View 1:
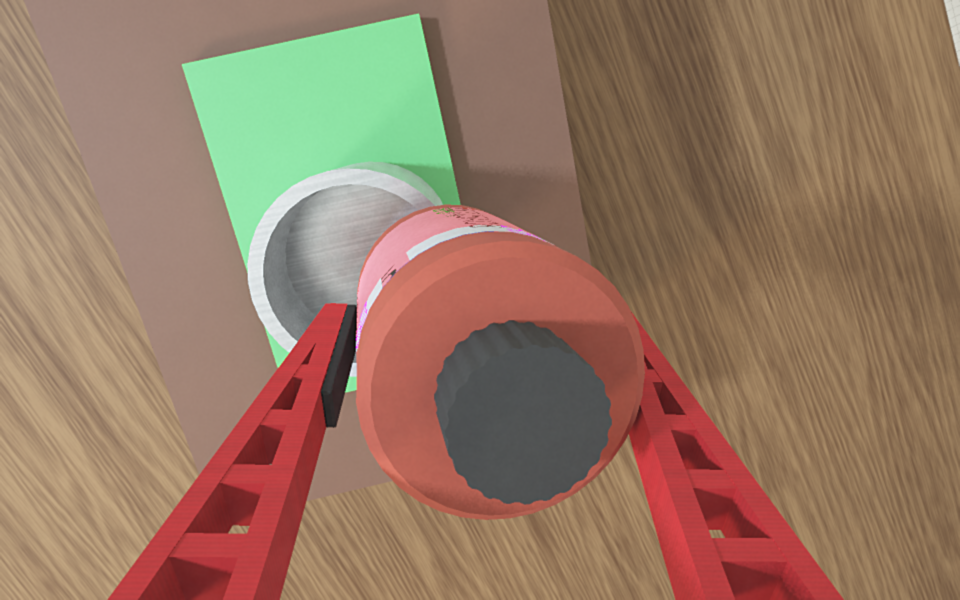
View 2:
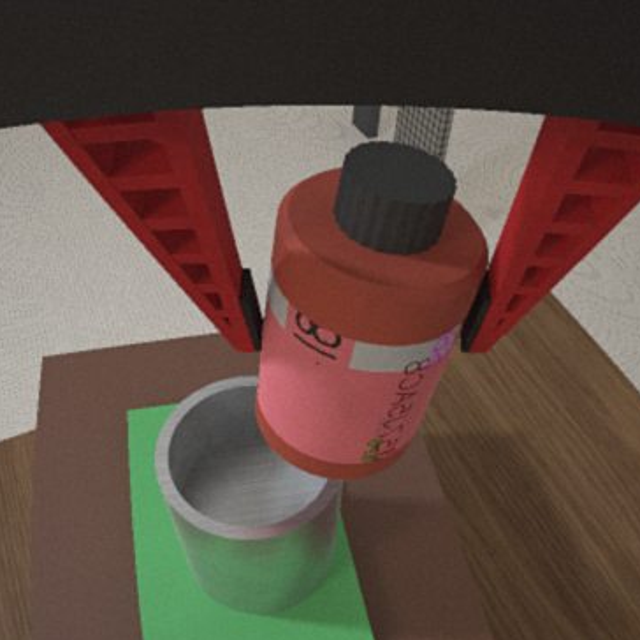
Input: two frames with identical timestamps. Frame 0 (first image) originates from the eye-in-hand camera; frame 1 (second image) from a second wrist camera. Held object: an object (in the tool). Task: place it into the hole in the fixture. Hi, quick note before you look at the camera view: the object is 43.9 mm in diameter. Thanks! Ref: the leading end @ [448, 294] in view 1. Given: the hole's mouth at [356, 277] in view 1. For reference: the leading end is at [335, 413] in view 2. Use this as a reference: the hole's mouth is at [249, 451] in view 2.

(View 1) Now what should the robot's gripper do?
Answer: Swing the object's rear end 6 deg left, pivoting on its leading end. Move the object 24.4 mm left. Then guide it straight in.
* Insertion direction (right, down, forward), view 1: [-0.08, -0.25, 0.96]
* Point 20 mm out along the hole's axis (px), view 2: [246, 412]
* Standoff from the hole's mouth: 21.1 mm
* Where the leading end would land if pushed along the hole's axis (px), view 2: [330, 454]
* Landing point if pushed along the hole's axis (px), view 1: [445, 276]
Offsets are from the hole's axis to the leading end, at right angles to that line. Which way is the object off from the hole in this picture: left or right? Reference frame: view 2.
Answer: right
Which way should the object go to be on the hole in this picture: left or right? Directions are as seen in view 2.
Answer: left
